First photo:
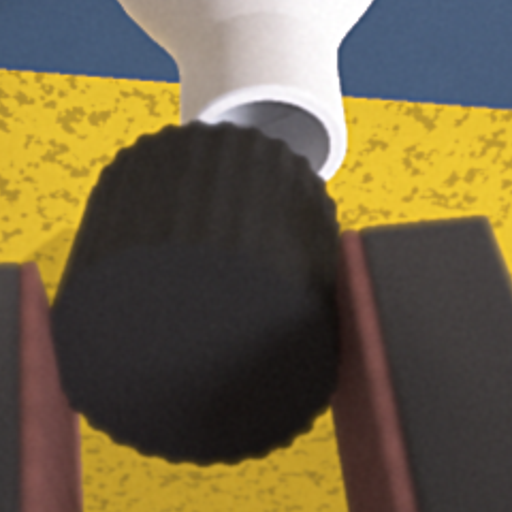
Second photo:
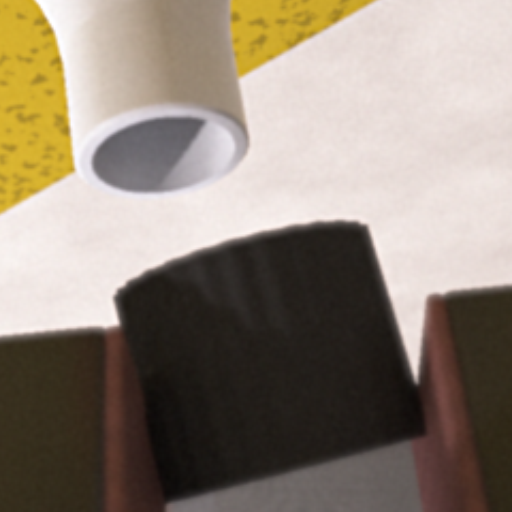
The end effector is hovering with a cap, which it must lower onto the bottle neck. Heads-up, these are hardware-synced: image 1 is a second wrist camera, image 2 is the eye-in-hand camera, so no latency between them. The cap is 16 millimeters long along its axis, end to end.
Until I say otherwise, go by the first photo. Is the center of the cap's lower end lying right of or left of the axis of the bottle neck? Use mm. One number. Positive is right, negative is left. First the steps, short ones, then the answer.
Leading end at x=210, y=231, bottle neck at x=262, y=150
Gap along the axis ≈ 10.2 mm
Pushed straight on, it lands at x=208, y=144
Its miss has a component of 54.0 px left
Scale that way ≈ 11.61 px/mm
Offset = 54.0 / 11.61 = 4.7 mm
Answer: -4.7
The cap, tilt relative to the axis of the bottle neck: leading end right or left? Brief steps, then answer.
Leading end at x=210, y=231
10 mm back along its center line: x=197, y=307
If it were straight, that would be at x=212, y=329
The difference has a component of 13.7 px left
At about 13.53 px/mm, that's 13.7 / 13.53 = 1.0 mm
Its back end leans asin(1.0 / 10) = 6° that way, so its leading end points right
Answer: Right
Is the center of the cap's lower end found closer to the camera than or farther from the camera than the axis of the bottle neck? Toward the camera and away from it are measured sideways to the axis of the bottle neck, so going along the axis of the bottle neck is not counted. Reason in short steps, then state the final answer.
The first photo: leading end at x=210, y=231, bottle neck at x=262, y=150
The second photo: leading end at x=240, y=266, bottle neck at x=163, y=156
Let g be the gap along the axis, d the offset away from the first photo's camera, and s the offset to the right in the first photo
s ≈ -4.6 mm
In the first photo it looks 6.2 mm out along the axis: 0.69 g + 0.72 d + 0.02 s = 6.2
In the second photo it looks 9.2 mm out along the axis: 0.86 g - 0.52 d + 0.03 s = 9.2
Solving: g = 10.2 mm, d = -1.1 mm
Answer: Closer
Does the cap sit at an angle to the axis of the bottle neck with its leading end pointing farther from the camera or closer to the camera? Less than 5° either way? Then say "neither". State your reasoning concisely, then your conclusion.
Leading end at x=210, y=231
10 mm back along its center line: x=197, y=307
If it were straight, that would be at x=212, y=329
The difference has a component of 19.5 px closer to the camera
At about 8.27 px/mm, that's 19.5 / 8.27 = 2.4 mm
Its back end leans asin(2.4 / 10) = 14° that way, so its leading end points farther from the camera
Answer: Farther
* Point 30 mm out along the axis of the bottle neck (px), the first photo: x=284, y=450
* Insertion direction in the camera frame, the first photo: [0.07, -0.74, 0.67]
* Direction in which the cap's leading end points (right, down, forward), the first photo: [0.20, -0.57, 0.80]
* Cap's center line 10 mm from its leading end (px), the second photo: x=275, y=390
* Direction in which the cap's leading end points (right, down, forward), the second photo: [-0.25, -0.95, 0.19]
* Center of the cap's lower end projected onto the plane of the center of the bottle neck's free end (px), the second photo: x=220, y=153
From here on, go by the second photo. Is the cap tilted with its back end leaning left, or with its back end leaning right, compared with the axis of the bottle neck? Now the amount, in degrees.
6° right
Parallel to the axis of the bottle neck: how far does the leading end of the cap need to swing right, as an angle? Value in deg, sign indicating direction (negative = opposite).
6
